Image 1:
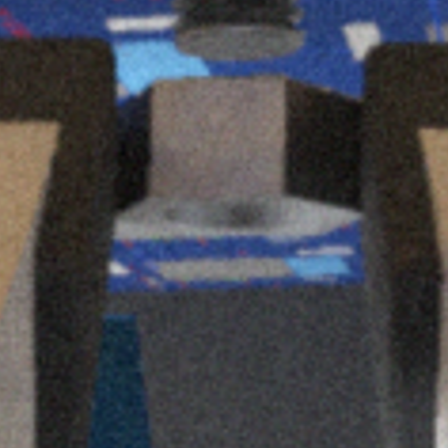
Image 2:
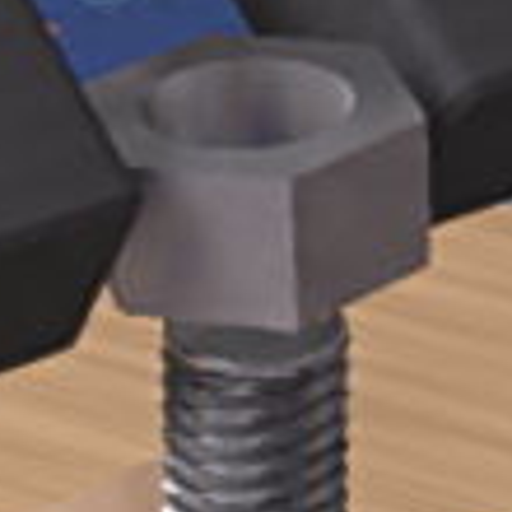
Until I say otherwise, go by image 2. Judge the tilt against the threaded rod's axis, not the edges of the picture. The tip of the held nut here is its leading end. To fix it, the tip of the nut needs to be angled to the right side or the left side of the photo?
It needs to be angled to the left side.
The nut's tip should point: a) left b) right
a
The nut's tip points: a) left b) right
b
